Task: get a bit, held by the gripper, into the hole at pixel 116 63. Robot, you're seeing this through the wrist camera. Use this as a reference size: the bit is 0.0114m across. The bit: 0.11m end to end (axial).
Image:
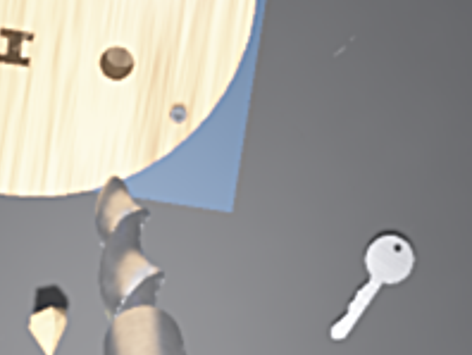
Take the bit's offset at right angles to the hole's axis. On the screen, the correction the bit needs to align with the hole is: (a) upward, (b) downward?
(a) upward
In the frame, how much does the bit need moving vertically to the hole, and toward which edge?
15.4 mm, toward the top edge
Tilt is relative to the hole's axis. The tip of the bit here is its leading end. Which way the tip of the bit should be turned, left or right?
It should be turned to the right.
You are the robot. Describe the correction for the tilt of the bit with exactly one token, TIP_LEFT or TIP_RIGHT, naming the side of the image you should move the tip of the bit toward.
TIP_RIGHT
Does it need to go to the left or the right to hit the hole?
left
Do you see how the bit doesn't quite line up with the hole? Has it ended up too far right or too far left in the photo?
It's ended up too far right.
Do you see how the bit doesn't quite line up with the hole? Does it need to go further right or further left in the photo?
It needs to go further left.
